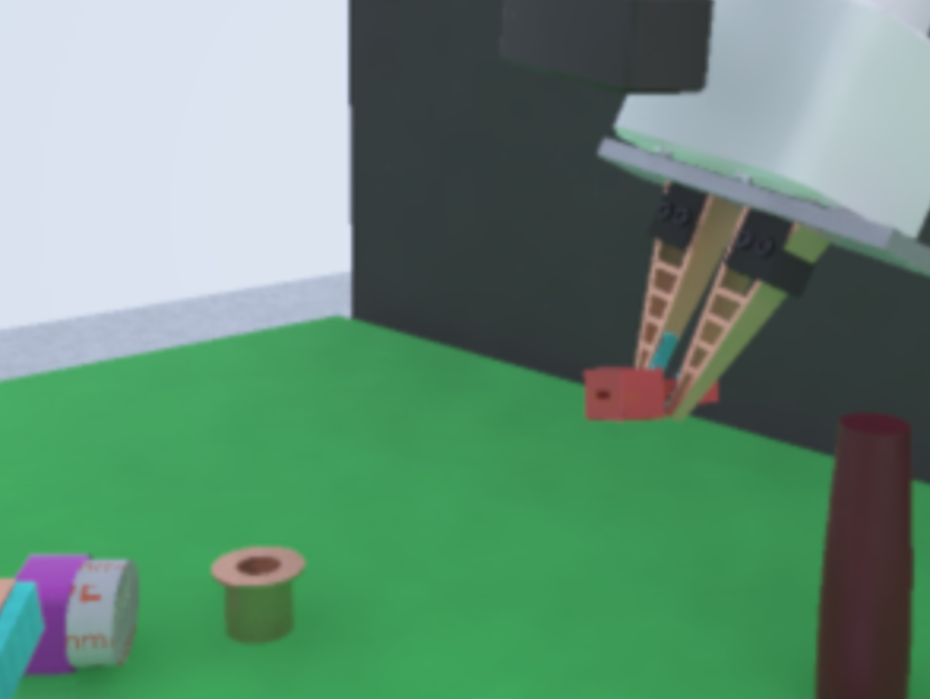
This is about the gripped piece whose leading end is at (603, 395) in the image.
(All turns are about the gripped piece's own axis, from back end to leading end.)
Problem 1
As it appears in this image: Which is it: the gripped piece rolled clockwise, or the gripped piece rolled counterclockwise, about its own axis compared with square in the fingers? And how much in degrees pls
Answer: Counterclockwise, 20°
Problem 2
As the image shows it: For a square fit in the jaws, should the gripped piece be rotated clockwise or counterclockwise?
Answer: Clockwise
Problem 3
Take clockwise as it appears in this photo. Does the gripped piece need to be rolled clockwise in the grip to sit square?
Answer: Yes
